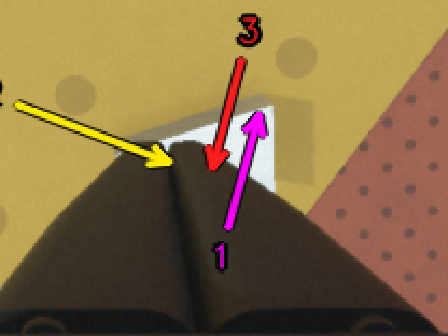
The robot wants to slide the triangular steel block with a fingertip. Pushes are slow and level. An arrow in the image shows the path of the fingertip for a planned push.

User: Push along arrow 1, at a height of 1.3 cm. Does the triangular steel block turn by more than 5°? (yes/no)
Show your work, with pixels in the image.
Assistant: The push goes from (228, 227) to (259, 115).
In the image, it goes mostly up.
The center of mass is at (216, 144).
The push's line passes right of the center of mass.
Pushing up, right of the center of mass, turns it counterclockwise.
Answer: yes
